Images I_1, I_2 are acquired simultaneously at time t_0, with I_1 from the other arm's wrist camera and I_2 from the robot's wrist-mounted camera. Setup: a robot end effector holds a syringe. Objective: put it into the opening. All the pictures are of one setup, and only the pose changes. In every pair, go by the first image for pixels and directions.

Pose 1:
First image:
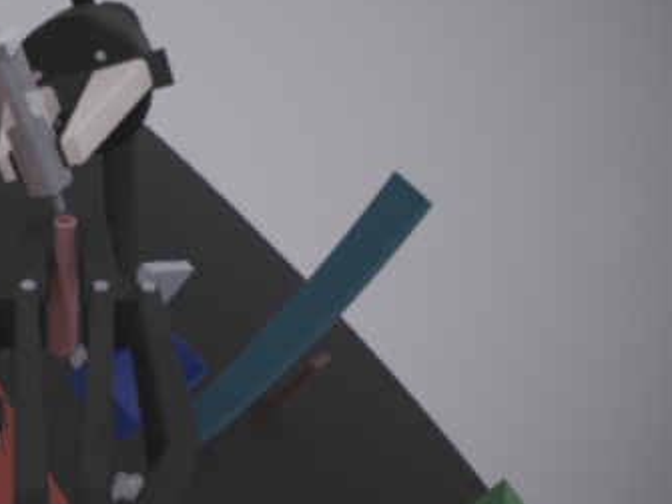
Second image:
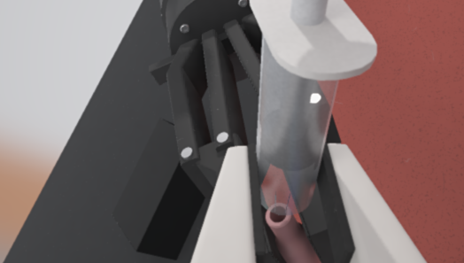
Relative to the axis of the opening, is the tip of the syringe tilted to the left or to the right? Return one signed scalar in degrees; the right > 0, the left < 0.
21

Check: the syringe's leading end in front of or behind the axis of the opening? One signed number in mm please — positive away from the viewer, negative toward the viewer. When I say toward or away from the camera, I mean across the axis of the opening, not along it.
1.1

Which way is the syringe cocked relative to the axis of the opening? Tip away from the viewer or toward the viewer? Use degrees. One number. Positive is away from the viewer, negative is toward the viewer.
-5
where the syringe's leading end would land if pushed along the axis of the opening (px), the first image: (61, 218)
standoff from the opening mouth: 3.4 mm

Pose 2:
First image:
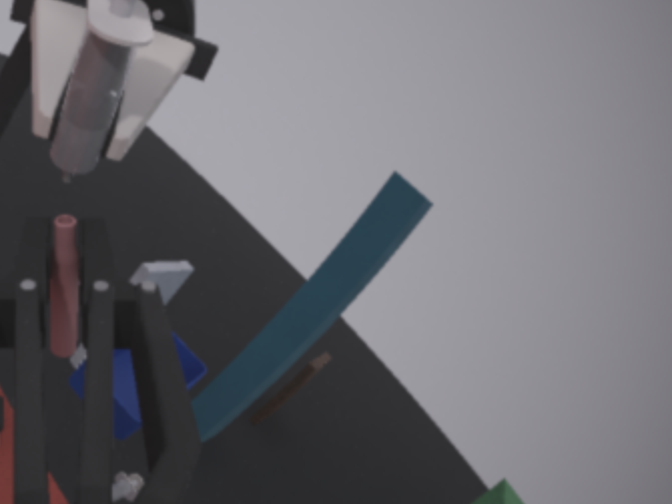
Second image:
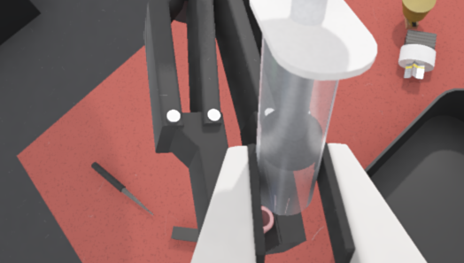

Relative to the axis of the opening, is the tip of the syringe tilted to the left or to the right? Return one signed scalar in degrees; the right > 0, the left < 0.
-12

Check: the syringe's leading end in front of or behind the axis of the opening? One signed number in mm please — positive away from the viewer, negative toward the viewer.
1.9

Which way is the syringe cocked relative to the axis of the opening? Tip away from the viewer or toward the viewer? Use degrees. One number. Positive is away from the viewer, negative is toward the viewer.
16
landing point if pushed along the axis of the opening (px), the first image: (65, 217)
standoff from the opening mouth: 16.2 mm

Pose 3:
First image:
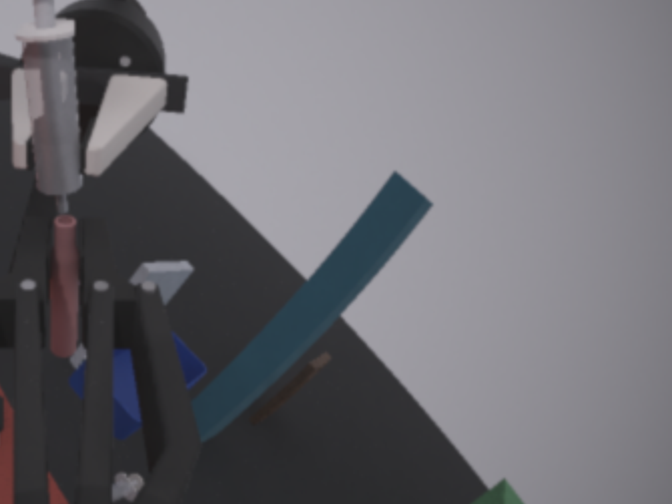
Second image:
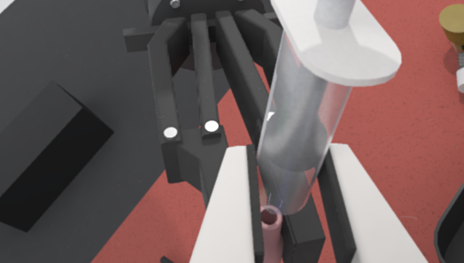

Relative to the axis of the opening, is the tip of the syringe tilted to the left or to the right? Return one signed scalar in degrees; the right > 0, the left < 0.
5

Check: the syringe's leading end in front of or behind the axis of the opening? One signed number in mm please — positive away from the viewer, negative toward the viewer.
0.0

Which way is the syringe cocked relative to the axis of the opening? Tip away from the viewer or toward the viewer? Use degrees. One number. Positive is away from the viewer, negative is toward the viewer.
-2
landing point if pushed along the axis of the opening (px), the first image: (62, 220)
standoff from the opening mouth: 3.9 mm

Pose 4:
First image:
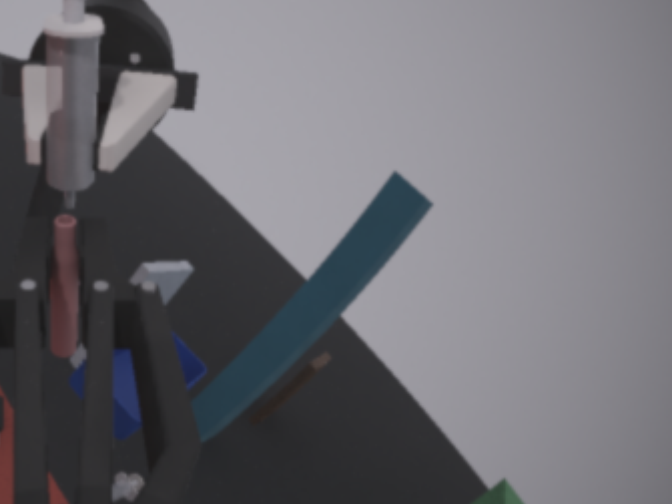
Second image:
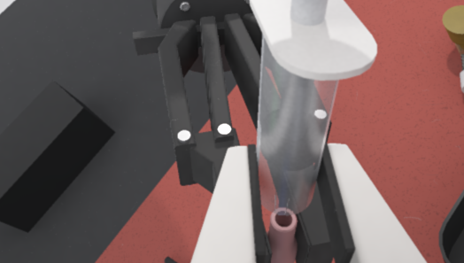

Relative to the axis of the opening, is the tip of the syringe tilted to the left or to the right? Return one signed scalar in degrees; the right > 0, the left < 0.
0

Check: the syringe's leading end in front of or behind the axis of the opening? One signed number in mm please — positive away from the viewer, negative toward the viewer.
0.1

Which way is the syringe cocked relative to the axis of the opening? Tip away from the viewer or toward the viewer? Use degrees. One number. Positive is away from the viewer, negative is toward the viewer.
0
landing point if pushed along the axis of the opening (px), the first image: (69, 220)
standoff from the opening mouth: 5.9 mm

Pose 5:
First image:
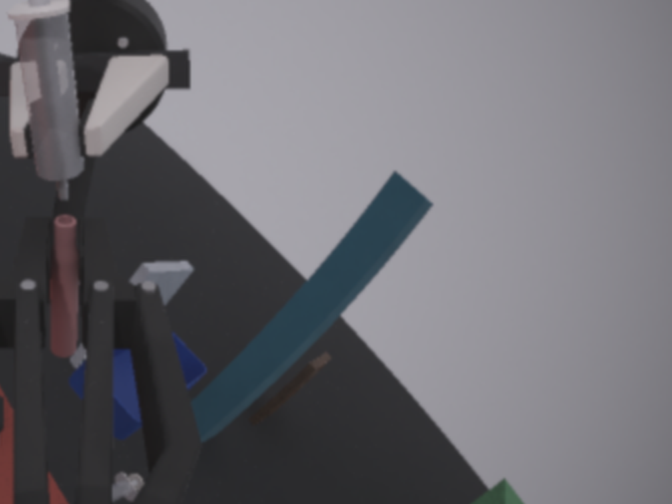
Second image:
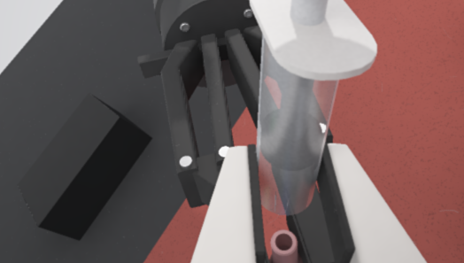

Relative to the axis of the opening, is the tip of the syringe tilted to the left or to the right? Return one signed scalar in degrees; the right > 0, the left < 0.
7

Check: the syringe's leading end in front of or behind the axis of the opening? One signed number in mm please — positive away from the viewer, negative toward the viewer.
-3.8

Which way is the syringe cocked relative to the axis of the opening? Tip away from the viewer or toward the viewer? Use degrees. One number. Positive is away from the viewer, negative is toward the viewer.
-1
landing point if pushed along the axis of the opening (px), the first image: (63, 226)
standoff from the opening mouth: 12.0 mm

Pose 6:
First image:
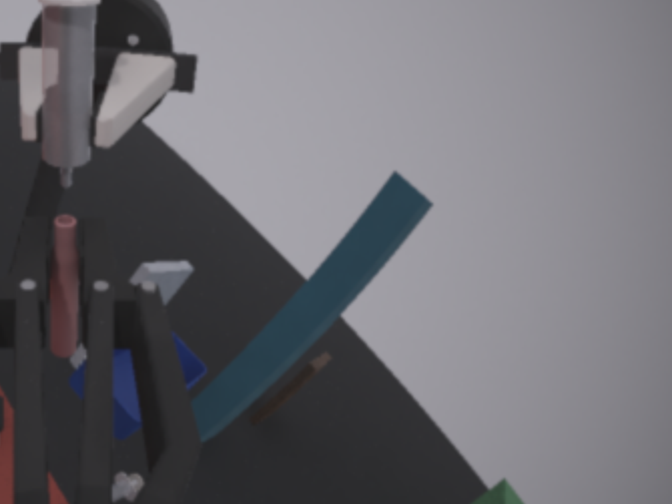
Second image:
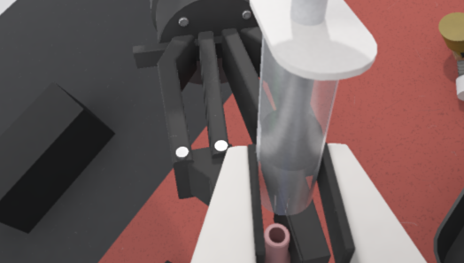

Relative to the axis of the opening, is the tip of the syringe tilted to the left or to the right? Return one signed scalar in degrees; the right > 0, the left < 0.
0

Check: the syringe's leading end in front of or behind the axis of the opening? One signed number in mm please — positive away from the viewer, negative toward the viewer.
0.0

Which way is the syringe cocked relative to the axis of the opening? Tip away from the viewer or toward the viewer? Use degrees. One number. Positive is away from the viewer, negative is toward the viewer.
0
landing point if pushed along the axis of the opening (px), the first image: (65, 220)
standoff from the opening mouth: 15.0 mm
